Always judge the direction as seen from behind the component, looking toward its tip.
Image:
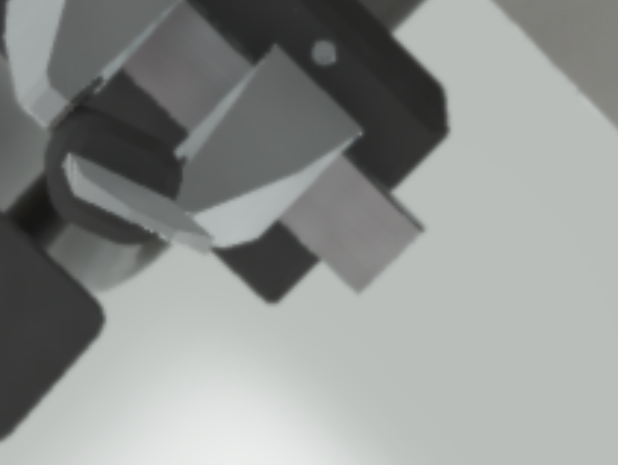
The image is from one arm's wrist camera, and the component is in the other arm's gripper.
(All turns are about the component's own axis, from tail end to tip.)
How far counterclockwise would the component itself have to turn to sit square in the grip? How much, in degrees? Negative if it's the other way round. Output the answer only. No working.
18
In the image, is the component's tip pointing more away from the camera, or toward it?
Toward
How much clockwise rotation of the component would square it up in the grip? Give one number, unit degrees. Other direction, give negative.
-18
